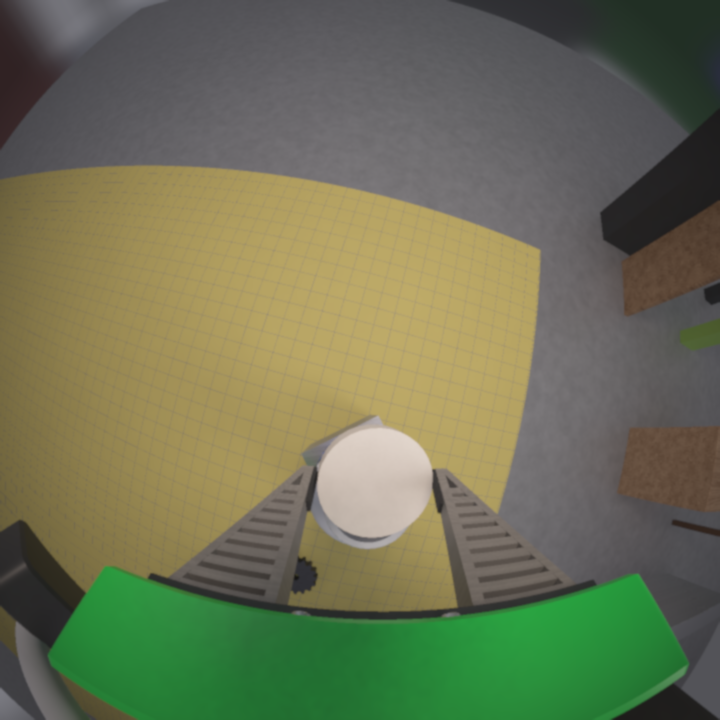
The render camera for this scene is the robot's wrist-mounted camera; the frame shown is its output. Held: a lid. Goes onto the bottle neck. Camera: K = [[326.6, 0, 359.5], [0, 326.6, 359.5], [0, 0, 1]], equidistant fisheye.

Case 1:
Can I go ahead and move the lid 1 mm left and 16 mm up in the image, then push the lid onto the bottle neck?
No. That move goes the wrong way. Tilt the lid's back end 4° left and 5° up in the image, pivoting on its leading end. Shift the lid 1 mm left and 16 mm down in the image. Then slide it straight on.
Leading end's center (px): [371, 476]
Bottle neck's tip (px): [369, 508]
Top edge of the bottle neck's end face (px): [369, 466]
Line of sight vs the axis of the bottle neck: 18°
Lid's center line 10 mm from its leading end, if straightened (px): [374, 481]
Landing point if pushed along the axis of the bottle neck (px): [371, 475]
